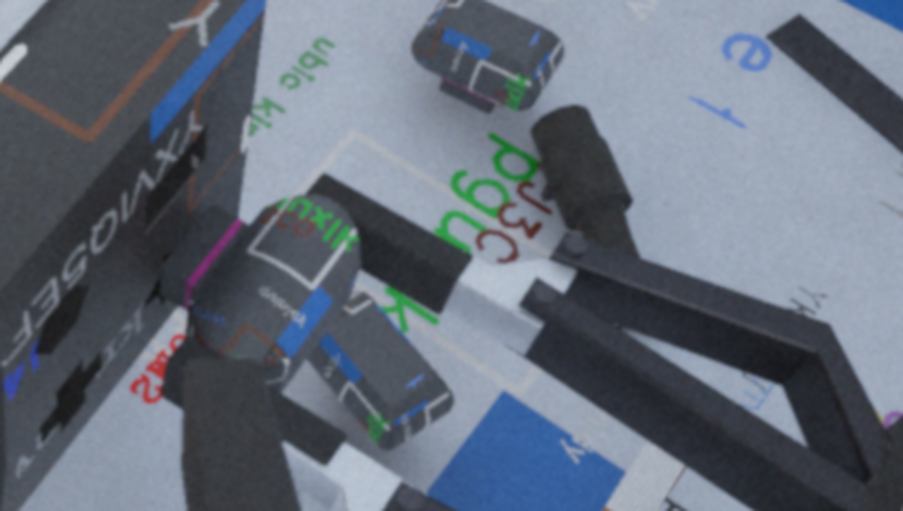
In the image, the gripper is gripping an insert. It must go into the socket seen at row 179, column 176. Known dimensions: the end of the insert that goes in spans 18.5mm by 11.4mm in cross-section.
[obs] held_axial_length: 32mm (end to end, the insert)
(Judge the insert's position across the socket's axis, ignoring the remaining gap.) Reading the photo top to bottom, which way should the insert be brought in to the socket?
Toward the top
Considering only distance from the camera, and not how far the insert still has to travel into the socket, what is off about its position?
It is too far from the camera
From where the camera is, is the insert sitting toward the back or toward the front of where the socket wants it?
back
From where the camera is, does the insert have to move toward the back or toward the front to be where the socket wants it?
front
